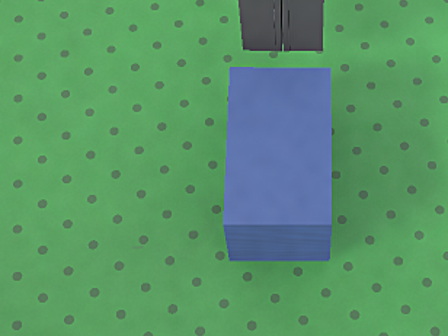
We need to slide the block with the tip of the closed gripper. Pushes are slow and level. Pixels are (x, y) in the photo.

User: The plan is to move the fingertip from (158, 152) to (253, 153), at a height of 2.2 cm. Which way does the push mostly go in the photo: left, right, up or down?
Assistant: right

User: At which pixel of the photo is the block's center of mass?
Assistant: (279, 164)

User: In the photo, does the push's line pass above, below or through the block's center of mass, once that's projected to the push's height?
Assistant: Through it

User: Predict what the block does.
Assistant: It slides along with almost no turn.
